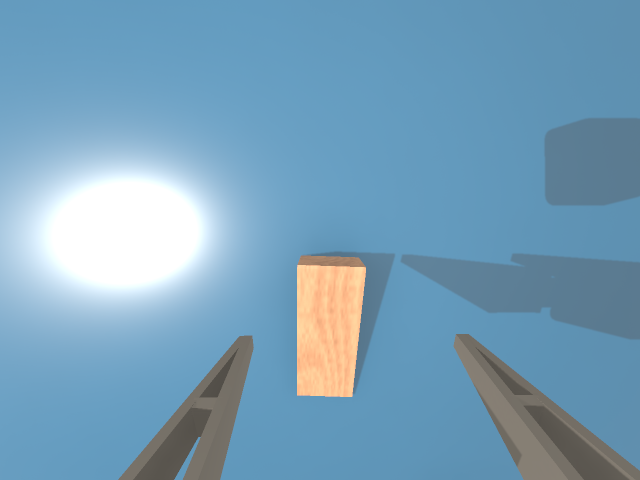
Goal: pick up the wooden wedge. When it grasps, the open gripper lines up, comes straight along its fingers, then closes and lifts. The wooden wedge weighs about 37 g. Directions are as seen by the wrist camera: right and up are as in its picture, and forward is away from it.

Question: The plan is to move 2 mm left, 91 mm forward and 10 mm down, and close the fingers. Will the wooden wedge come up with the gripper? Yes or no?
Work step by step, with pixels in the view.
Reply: Open fingertips: [284, 306] and [383, 305]
Their height above the table: 10 mm
Way in: clear.
The fingers overlap it by 12 mm from their tips.
Width at the pads: 37 mm
Once gripped, the pads press on it head-on.
Weight: about 37 g
Center of mass: [328, 313]
The pads can hold that.
Answer: Yes
